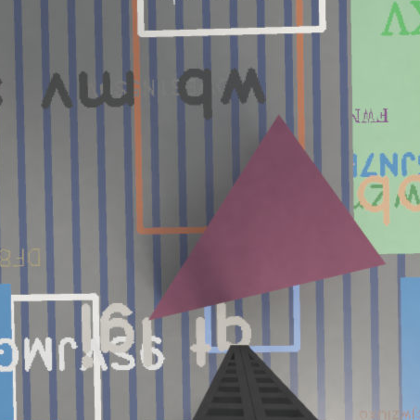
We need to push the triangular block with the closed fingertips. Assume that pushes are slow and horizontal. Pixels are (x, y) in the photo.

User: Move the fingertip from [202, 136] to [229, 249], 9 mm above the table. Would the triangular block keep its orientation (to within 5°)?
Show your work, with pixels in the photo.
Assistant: In the photo, it goes mostly down.
The center of mass is at [264, 232].
The push's line passes left of the center of mass.
Pushing down, left of the center of mass, turns it counterclockwise.
Answer: No
